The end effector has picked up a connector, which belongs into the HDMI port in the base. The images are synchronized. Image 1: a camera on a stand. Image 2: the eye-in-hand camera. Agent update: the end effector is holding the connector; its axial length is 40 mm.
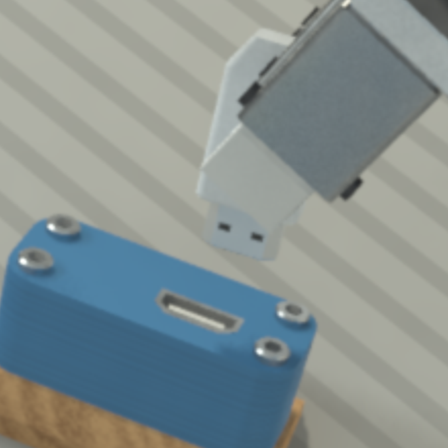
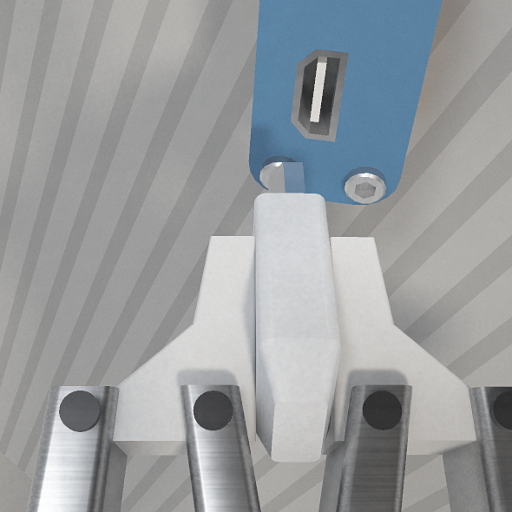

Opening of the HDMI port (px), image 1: [197, 313]
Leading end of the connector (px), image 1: [238, 248]
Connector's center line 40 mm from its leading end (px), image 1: [289, 41]
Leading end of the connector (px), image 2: [283, 199]
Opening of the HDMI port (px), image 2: [317, 96]
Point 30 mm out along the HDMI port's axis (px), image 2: [300, 236]
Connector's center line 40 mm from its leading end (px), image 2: [298, 432]
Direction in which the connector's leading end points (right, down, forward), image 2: [-0.02, -0.71, 0.70]
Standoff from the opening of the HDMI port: 18.6 mm
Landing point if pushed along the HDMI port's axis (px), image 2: [295, 118]
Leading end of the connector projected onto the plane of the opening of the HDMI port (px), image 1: [215, 330]
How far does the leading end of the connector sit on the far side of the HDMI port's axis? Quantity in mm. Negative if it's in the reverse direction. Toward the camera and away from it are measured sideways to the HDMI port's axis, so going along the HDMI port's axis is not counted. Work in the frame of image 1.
-3.7
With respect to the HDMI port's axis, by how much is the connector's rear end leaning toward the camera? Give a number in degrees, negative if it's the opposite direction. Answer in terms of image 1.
-8.3
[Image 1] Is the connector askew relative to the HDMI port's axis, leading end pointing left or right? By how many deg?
Right, 1.6°
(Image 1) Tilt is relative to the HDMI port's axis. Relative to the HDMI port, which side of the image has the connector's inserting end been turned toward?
Right
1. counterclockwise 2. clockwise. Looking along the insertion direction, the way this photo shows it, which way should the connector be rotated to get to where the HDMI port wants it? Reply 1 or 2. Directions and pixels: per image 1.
2
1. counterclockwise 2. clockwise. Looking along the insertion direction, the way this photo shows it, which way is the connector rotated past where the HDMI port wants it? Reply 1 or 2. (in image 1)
1
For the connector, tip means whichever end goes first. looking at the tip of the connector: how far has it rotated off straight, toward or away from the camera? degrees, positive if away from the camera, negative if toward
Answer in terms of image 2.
+3.1°
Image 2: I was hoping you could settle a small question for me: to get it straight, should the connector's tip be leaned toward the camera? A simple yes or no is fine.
Yes
